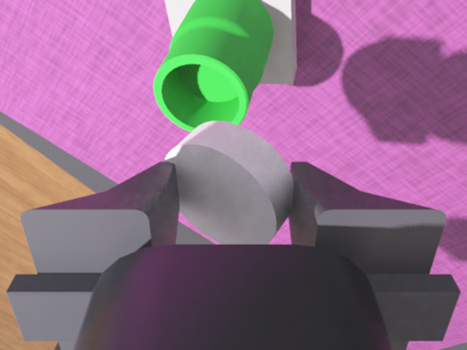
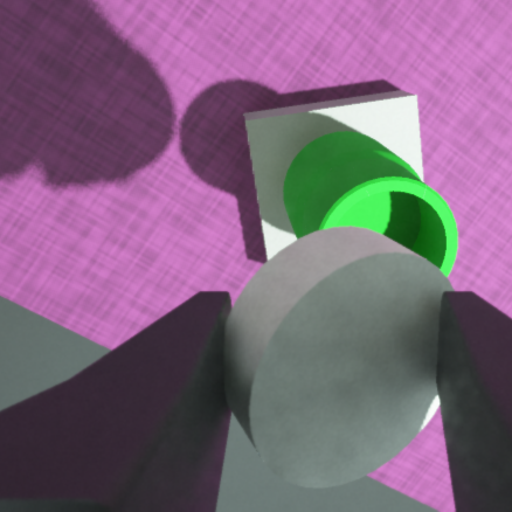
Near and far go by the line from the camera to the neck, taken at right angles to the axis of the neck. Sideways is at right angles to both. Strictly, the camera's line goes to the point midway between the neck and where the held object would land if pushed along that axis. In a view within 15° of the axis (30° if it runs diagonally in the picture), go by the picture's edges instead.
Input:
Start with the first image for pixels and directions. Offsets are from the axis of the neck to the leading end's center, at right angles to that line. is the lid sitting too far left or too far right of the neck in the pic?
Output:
too far right
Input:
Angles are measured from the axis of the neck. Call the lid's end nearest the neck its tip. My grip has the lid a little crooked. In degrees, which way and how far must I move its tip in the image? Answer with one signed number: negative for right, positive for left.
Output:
19°
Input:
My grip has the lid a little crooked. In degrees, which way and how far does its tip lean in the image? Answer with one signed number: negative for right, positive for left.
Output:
-19°
